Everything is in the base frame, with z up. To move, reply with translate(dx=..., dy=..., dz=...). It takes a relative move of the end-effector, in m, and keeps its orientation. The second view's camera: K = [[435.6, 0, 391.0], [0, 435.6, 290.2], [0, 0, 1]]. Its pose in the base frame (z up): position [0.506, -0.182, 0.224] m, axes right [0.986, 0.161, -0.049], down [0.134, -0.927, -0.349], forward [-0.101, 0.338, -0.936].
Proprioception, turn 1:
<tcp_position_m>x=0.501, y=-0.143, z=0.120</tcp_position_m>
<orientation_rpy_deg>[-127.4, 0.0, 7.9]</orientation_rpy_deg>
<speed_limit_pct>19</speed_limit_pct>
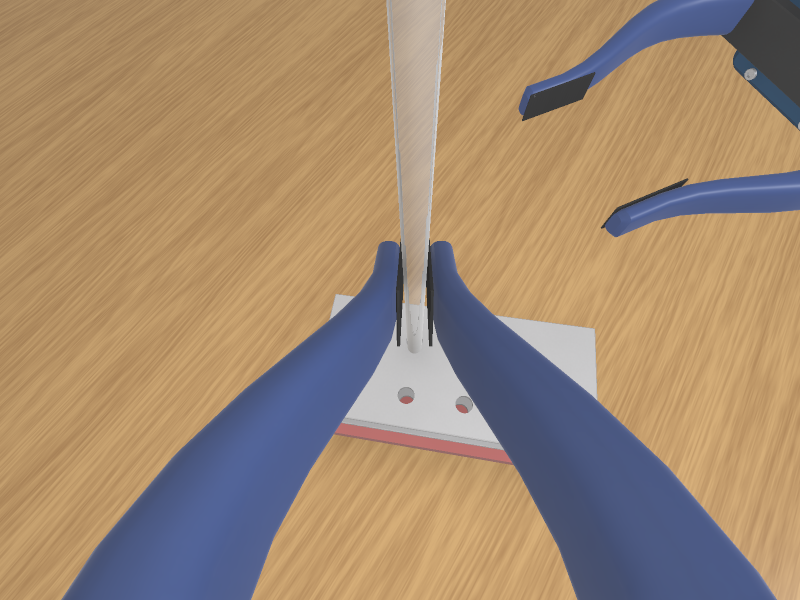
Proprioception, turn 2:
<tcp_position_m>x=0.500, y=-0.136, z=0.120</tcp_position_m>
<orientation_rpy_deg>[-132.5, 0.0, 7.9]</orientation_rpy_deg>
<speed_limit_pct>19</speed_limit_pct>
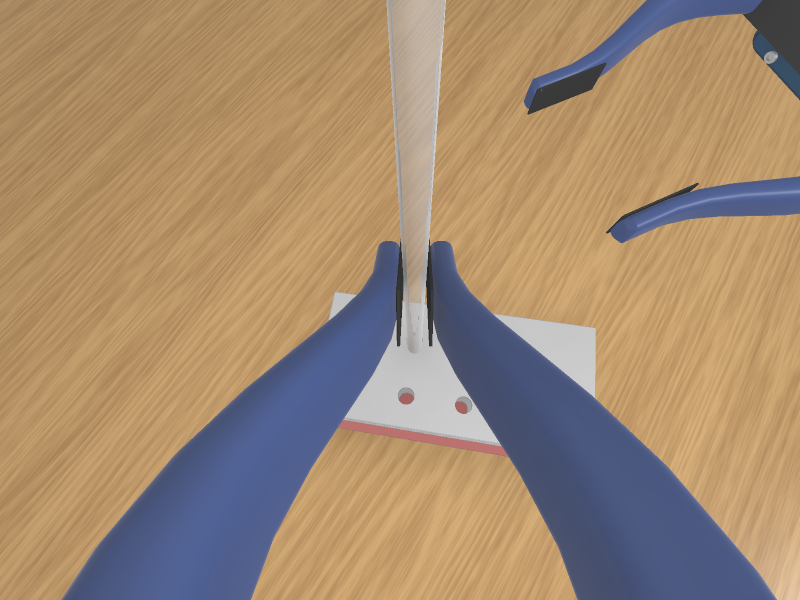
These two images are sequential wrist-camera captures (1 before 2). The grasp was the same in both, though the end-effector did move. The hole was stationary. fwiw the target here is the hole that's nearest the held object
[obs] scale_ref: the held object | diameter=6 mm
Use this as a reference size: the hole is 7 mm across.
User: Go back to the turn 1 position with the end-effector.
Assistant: translate(dx=0.001, dy=-0.007, dz=0.000)
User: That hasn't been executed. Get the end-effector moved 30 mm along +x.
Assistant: translate(dx=0.030, dy=0.000, dz=0.000)
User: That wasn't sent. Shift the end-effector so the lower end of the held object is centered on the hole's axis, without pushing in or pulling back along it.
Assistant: translate(dx=0.000, dy=0.003, dz=0.000)
